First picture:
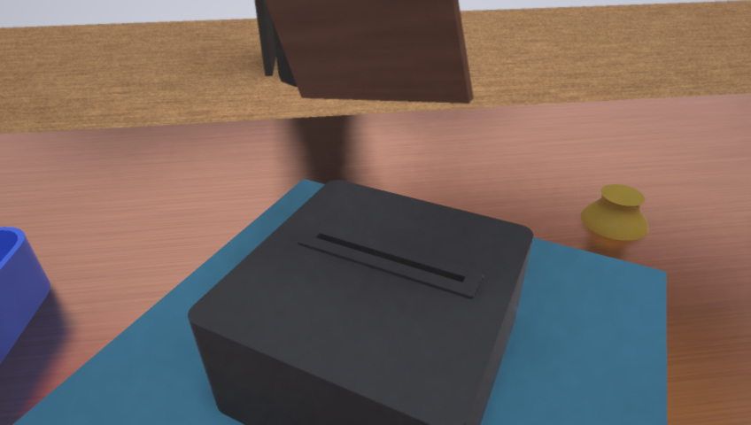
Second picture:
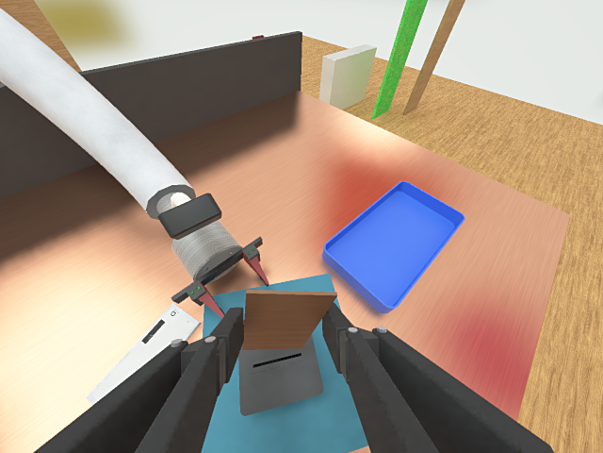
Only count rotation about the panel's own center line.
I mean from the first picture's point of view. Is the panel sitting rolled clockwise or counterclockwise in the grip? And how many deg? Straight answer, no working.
0 degrees
